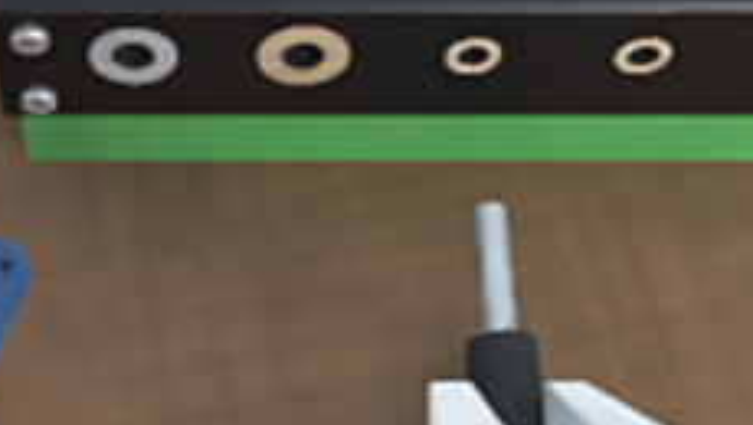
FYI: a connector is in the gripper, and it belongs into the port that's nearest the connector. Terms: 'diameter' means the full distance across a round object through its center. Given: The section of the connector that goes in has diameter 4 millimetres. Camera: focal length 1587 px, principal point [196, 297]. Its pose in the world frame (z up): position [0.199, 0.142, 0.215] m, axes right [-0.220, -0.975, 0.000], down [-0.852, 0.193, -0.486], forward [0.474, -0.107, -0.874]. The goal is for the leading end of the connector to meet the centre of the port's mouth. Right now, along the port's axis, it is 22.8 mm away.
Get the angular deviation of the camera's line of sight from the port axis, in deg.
53
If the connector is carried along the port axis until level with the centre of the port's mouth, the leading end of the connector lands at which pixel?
[473, 56]
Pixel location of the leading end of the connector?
[489, 206]
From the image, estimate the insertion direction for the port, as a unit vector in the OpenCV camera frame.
[0.00, -0.87, 0.49]
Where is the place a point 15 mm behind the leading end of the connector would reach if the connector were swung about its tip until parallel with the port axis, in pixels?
[500, 315]
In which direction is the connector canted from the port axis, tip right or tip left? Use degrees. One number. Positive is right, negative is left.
1
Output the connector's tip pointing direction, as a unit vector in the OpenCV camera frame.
[0.00, -0.91, 0.41]
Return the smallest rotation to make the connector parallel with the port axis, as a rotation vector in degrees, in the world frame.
[1, 5, 0]
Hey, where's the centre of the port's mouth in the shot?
[473, 55]
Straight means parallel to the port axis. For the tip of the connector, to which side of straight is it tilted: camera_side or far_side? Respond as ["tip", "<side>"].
["tip", "camera_side"]
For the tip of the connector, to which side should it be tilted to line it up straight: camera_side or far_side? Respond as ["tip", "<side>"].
["tip", "far_side"]
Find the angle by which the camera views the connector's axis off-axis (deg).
63
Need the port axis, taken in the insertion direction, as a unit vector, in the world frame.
[0.98, -0.22, 0.00]
